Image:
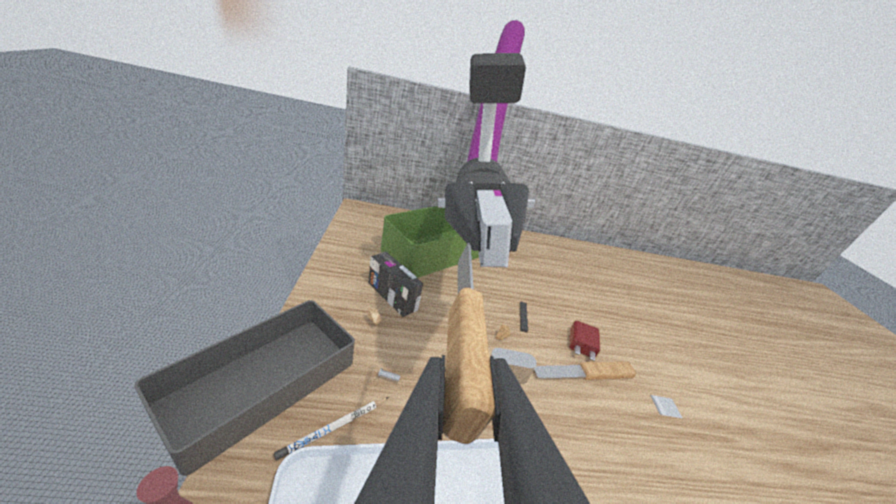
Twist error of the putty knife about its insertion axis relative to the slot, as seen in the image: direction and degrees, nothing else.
clockwise 24°
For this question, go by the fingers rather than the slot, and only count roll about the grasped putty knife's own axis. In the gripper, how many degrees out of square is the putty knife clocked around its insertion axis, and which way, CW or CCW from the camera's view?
24° CW
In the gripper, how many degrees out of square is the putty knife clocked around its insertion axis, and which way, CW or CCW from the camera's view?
24° CW
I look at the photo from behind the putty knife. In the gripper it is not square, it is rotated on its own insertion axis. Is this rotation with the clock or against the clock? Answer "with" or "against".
with
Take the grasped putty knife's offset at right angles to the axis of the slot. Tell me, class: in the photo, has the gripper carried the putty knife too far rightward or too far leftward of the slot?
It has carried it too far leftward.
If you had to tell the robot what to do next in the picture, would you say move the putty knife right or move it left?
I'd say move it right.
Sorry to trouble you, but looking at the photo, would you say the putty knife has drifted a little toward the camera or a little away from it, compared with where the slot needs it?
away
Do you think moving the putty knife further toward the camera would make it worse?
No
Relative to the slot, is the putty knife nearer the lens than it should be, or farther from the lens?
Farther
